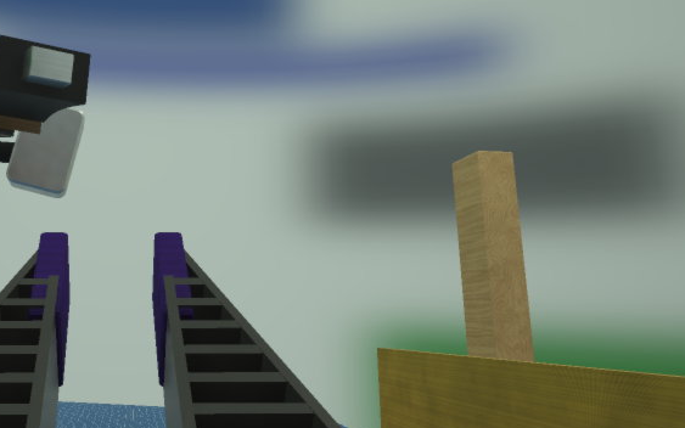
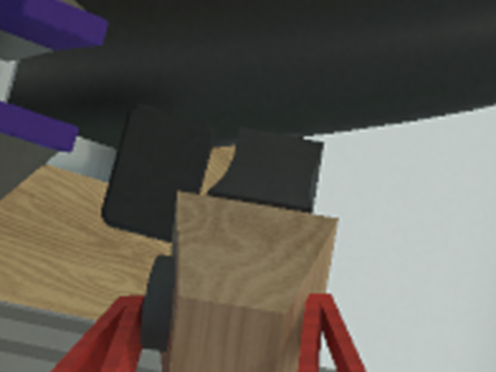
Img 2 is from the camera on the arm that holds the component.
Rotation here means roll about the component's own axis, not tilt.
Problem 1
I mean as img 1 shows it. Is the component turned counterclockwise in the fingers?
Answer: yes
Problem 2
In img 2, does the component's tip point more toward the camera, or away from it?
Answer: away
